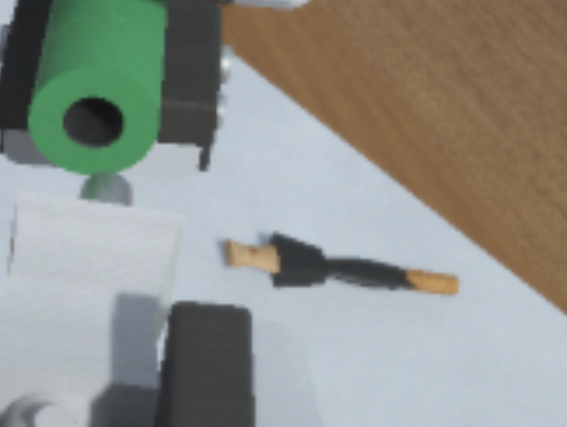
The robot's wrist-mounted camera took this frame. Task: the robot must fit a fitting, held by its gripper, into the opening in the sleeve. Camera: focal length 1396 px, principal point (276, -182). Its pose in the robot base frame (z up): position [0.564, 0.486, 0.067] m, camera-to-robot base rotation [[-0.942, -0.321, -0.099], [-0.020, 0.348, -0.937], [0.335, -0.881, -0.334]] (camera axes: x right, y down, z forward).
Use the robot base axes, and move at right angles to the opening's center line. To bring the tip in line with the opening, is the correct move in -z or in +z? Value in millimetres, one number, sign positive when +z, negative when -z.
-0.5
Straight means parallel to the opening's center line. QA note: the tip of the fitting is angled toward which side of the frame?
Right
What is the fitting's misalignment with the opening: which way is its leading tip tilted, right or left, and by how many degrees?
Right, 3.6 degrees
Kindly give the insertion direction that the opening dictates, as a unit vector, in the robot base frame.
[0.07, -1.00, 0.03]
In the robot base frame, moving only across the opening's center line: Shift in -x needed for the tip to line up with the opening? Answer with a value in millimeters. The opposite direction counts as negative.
-2.1
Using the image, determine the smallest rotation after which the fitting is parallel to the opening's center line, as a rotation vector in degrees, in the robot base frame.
[1, 0, 4]
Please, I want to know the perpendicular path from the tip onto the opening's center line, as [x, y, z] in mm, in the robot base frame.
[2.1, 0.1, -0.5]
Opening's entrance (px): (93, 122)
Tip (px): (107, 192)
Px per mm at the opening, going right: 10.0
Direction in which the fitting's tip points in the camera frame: [0.02, -0.39, 0.92]
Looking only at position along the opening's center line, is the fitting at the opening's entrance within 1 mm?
No
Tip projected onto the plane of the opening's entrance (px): (115, 124)
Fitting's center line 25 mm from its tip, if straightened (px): (84, 399)
